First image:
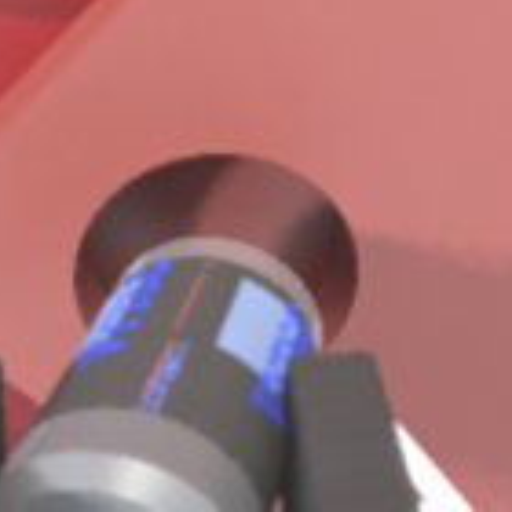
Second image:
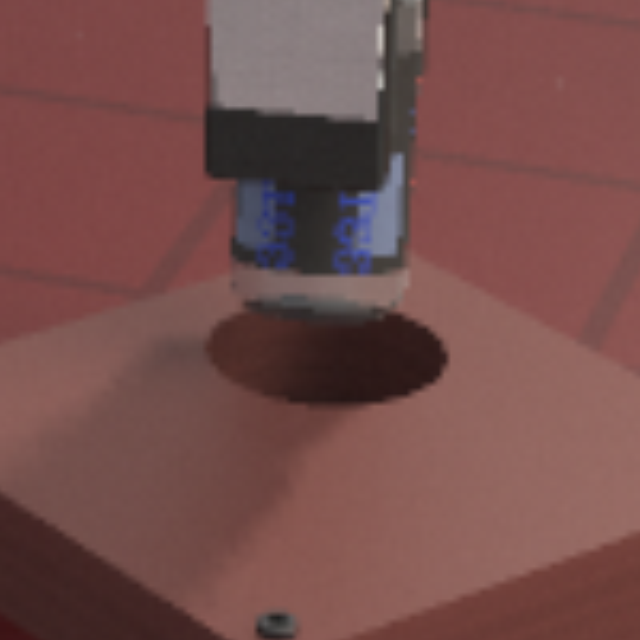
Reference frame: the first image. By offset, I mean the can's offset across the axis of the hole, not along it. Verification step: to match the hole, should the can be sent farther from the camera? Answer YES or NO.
NO
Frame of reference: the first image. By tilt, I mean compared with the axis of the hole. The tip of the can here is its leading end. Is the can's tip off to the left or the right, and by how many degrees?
The right, 15°
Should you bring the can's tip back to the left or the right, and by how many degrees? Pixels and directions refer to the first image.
The left, 15°
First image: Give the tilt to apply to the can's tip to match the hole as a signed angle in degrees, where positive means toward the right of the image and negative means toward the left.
-15°
